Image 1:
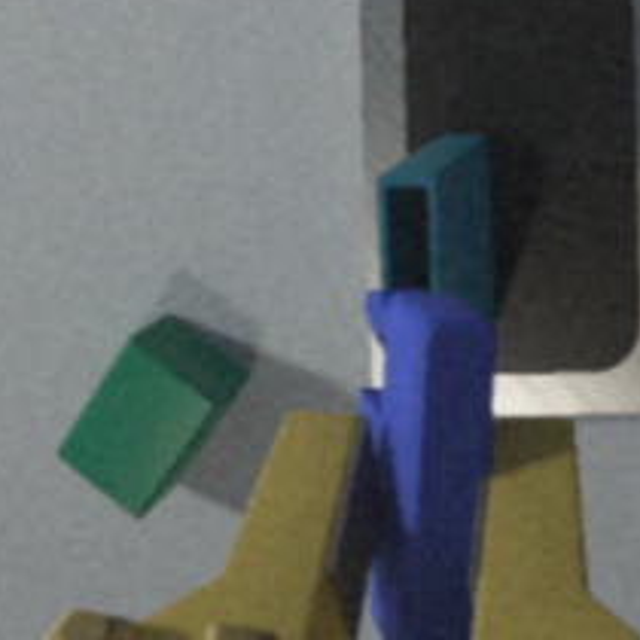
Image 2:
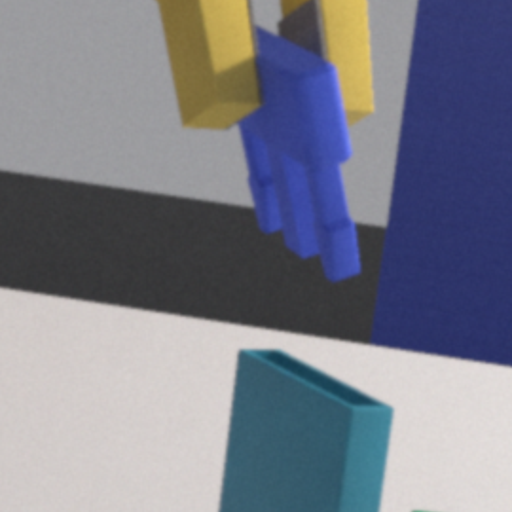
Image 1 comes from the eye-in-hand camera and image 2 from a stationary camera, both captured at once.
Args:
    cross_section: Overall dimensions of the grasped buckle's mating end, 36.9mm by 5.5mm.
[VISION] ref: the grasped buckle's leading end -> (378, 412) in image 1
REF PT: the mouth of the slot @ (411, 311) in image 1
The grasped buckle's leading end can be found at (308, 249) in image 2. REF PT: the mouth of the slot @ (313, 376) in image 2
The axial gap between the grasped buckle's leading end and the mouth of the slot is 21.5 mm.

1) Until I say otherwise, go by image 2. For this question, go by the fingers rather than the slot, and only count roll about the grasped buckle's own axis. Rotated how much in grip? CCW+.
-6°

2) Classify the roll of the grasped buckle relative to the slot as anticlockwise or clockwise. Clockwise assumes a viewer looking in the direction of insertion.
clockwise

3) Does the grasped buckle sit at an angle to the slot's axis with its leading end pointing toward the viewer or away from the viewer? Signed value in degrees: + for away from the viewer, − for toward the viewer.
14

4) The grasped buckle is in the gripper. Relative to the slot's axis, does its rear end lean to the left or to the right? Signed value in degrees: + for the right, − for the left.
-17

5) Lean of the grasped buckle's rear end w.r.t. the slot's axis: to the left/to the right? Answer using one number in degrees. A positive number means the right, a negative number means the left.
-17

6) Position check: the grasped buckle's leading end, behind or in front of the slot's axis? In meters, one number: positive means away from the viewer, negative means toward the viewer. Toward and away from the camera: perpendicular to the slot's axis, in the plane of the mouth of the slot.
0.008

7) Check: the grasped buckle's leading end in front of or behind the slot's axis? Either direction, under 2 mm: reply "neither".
behind

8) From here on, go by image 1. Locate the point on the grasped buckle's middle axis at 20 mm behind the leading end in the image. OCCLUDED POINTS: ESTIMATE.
(409, 458)

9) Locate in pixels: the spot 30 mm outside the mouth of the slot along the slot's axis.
(368, 368)

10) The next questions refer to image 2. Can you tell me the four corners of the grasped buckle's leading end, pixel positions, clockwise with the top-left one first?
(258, 228), (285, 218), (361, 272), (333, 282)

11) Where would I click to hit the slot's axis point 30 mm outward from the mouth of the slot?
(334, 212)

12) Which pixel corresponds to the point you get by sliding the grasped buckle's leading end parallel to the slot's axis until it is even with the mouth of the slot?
(293, 364)

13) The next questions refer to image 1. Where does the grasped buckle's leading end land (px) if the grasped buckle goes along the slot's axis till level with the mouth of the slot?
(407, 367)

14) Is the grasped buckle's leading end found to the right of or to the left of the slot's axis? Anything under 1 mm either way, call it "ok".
ok

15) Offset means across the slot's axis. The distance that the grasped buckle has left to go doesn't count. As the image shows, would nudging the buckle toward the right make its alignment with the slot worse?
No
